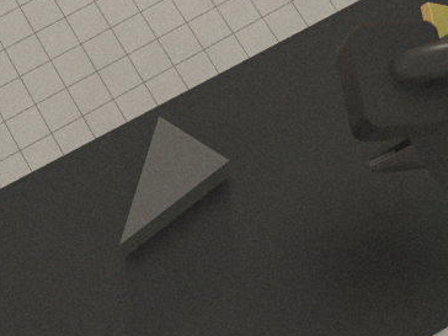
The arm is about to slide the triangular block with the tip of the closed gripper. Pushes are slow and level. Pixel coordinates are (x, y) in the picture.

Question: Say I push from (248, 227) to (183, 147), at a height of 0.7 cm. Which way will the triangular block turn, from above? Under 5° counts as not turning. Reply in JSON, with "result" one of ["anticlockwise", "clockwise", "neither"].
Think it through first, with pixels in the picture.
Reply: In the picture, it goes mostly up.
The center of mass is at (171, 180). Projected to the push's height, it's at (171, 185).
The push's line passes right of the center of mass.
Pushing up, right of the center of mass, turns it counterclockwise.
Answer: {"result": "anticlockwise"}
